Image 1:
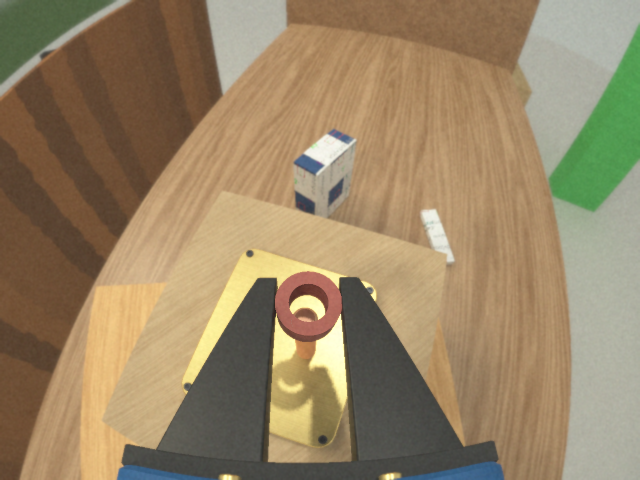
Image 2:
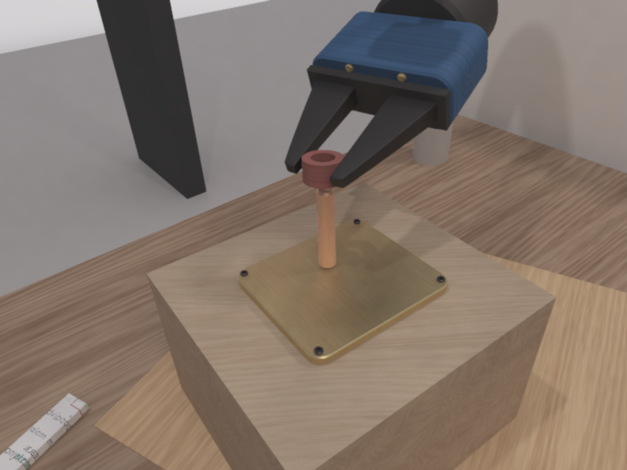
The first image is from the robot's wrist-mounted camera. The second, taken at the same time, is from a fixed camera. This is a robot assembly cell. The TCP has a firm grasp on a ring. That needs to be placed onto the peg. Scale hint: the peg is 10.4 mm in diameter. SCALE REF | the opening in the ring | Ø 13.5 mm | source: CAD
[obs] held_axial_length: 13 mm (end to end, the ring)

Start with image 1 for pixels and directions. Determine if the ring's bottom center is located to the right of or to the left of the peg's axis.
right
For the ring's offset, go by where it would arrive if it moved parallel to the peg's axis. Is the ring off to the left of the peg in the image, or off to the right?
It's off to the right.
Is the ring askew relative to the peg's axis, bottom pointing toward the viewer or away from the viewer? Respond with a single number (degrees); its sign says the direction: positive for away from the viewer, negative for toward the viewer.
+5.4
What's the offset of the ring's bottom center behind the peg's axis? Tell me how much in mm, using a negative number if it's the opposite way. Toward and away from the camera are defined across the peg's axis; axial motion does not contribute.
0
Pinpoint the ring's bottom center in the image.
(307, 312)
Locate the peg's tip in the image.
(304, 318)
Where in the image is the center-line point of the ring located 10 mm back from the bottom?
(308, 305)
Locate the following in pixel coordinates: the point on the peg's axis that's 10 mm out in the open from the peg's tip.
(304, 309)
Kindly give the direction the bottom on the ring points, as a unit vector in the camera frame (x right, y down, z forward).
[-0.06, 0.44, 0.90]
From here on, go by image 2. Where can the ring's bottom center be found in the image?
(323, 180)
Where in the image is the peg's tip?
(325, 189)
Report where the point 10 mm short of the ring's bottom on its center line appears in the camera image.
(323, 163)
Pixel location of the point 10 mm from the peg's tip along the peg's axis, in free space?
(324, 173)
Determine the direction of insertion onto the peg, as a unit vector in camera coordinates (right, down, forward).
[0.04, 0.81, 0.59]
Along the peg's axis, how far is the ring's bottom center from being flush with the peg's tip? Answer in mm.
6 mm
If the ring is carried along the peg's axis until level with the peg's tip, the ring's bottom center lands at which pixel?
(323, 189)
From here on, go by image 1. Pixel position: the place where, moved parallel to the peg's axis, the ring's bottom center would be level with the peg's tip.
(307, 317)
